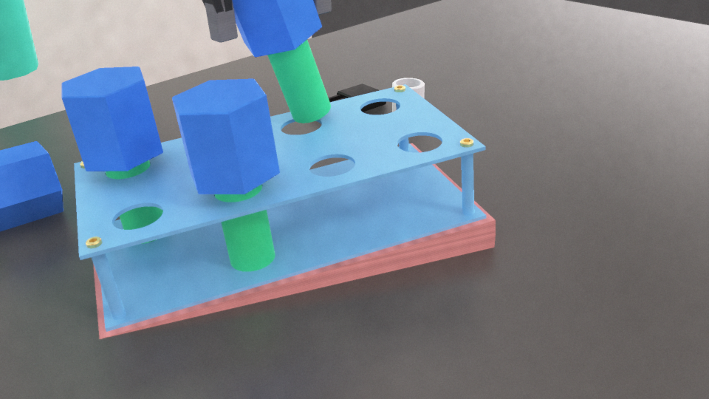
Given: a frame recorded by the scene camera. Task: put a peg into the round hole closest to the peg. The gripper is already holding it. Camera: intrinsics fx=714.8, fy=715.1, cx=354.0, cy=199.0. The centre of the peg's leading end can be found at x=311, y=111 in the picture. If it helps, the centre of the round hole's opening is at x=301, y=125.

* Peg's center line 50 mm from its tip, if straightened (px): x=296, y=3

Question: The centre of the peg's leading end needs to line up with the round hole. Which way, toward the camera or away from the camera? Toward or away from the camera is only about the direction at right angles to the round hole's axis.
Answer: Toward
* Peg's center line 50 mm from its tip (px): x=274, y=13

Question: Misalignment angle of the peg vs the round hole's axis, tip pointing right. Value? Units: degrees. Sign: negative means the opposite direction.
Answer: 11

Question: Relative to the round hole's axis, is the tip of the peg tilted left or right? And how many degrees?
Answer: Right, 11 degrees
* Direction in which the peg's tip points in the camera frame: [0.28, 0.74, 0.61]
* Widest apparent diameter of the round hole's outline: 42 px
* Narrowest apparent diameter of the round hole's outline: 17 px
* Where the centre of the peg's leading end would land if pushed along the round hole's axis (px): x=312, y=116
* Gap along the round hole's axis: 2.5 mm

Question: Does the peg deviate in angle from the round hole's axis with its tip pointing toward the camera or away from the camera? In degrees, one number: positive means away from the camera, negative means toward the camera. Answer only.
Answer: 7

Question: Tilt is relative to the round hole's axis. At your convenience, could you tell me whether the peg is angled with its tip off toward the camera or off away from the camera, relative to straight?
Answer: Away
